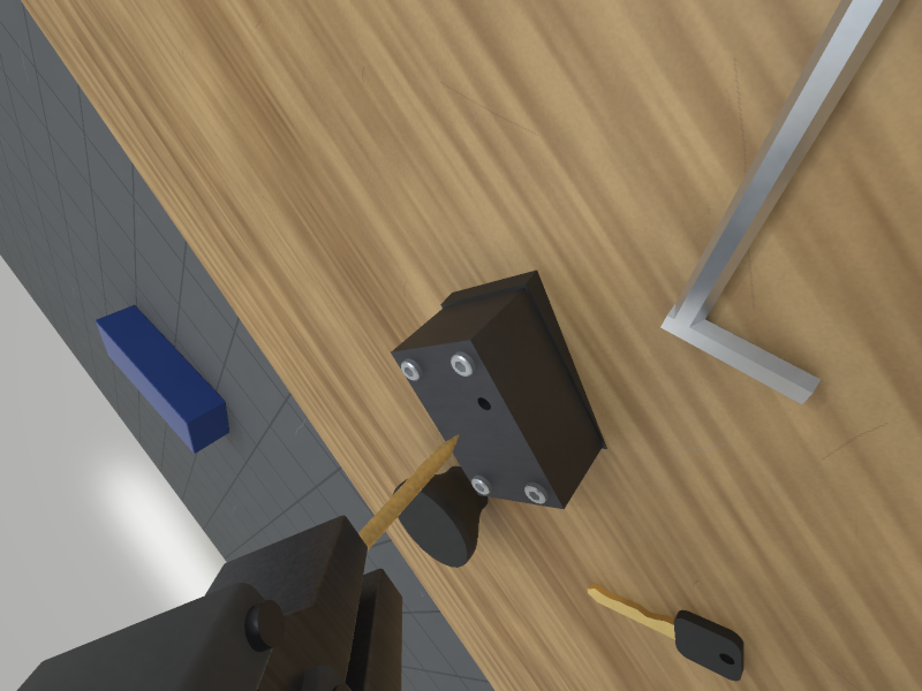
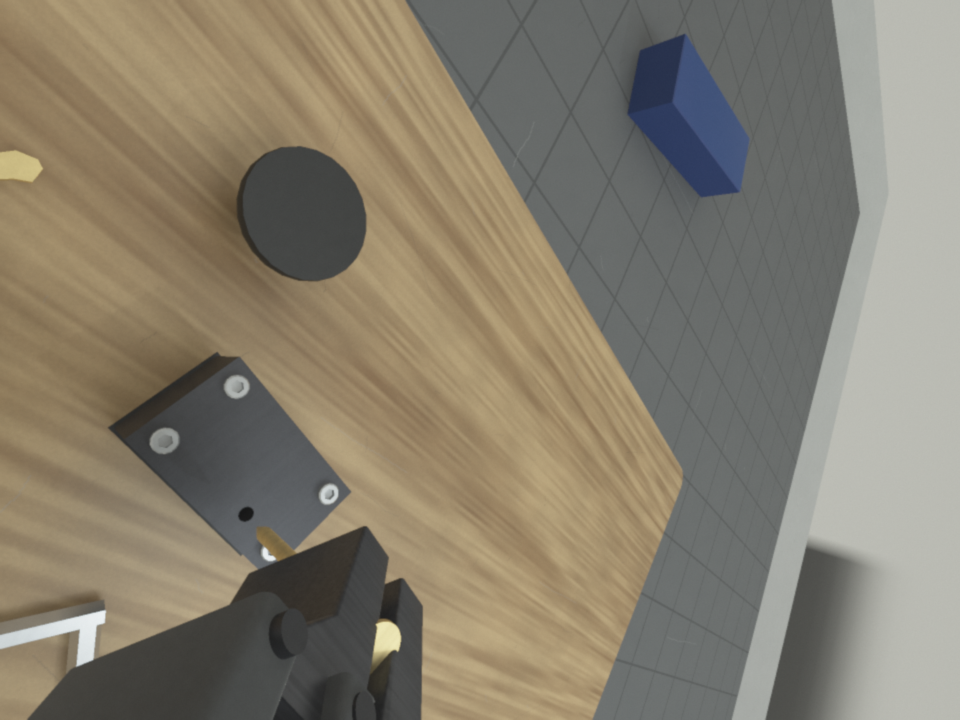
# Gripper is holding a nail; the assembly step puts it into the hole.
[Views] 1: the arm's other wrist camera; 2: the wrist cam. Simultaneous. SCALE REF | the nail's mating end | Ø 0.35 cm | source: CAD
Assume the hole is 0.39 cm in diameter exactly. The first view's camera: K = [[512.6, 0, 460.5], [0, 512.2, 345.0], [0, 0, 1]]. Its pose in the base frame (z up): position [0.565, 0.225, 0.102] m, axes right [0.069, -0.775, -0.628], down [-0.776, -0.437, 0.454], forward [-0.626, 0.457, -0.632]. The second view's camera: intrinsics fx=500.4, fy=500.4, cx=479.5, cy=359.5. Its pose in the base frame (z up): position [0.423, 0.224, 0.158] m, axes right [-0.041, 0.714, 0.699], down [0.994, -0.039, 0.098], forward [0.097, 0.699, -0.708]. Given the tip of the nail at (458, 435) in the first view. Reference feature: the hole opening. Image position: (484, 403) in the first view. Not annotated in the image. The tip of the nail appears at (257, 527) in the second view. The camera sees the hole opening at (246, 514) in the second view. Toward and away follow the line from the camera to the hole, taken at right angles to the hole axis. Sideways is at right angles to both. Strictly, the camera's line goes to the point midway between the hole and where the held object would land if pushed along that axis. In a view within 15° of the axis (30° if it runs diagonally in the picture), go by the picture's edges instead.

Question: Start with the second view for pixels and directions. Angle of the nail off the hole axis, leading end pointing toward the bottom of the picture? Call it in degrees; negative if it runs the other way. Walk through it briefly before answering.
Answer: Leading end at (257, 527)
50 mm back along its center line: (349, 619)
If it were straight, that would be at (352, 606)
The difference has a component of 12.3 px toward the bottom of the picture
At about 6.01 px/mm, that's 12.3 / 6.01 = 2.0 mm
Its tail end leans asin(2.0 / 50) = 2° that way, so its leading end points toward the top of the picture
Answer: -2
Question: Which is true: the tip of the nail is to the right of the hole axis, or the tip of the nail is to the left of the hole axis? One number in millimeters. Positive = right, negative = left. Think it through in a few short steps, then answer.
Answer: Leading end at (257, 527), hole at (246, 514)
Gap along the axis ≈ 11.4 mm
Pushed straight in, it lands at (243, 515)
Its miss has a component of 2.4 px left
Scale that way ≈ 4.18 px/mm
Offset = 2.4 / 4.18 = 0.6 mm
Answer: -0.6
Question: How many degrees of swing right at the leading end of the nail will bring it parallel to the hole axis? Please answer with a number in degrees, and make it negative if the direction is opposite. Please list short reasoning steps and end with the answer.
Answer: Leading end at (257, 527)
50 mm back along its center line: (349, 619)
If it were straight, that would be at (352, 606)
The difference has a component of 3.2 px left
At about 5.96 px/mm, that's 3.2 / 5.96 = 0.5 mm
Its tail end leans asin(0.5 / 50) = 1° that way, so its leading end points right
Answer: -1
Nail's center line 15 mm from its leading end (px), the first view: (416, 481)
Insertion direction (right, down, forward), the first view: [0.58, -0.55, 0.60]
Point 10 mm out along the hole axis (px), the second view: (258, 524)
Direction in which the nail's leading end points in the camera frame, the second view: [-0.64, -0.05, 0.76]
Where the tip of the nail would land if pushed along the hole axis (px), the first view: (486, 404)
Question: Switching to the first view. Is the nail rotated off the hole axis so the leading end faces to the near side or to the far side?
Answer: Far side
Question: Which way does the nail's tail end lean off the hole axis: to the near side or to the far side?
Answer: Near side
